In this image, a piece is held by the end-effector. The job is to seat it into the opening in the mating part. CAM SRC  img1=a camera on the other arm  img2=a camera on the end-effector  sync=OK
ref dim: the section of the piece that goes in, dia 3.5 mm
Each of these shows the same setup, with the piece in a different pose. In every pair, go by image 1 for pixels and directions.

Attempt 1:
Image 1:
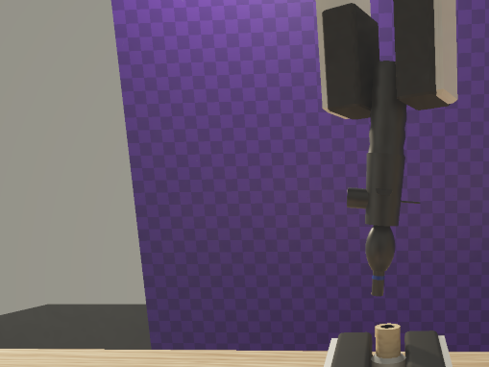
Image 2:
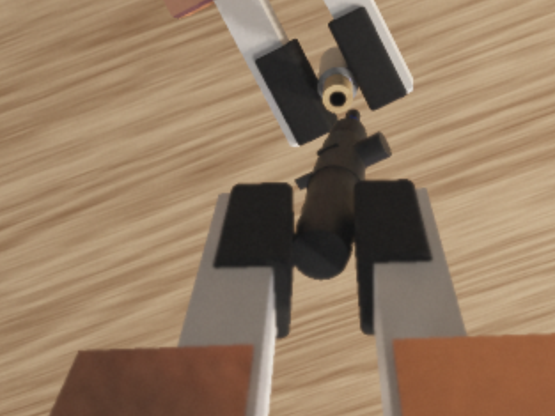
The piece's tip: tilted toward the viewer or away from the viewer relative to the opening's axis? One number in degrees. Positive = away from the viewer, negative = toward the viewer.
3
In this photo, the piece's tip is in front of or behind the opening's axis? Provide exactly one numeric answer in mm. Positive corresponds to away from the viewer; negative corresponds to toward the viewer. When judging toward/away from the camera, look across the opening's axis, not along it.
2.6
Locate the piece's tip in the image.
[377, 295]
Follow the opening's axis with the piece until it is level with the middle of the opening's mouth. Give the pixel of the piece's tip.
[378, 324]

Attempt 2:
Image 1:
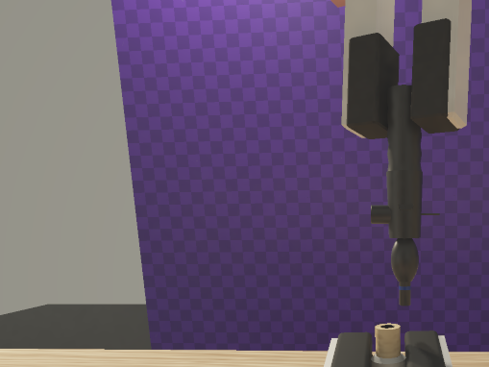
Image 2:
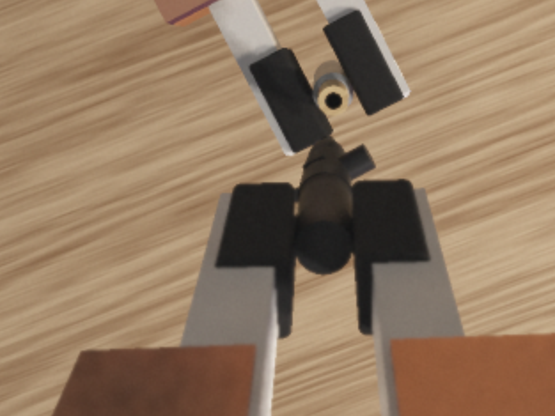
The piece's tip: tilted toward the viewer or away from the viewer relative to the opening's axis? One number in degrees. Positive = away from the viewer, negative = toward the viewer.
0
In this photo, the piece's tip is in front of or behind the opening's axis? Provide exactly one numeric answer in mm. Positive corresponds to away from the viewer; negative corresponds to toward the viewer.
7.3
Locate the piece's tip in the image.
[405, 304]
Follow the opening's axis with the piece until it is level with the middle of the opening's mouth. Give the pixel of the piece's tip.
[405, 320]
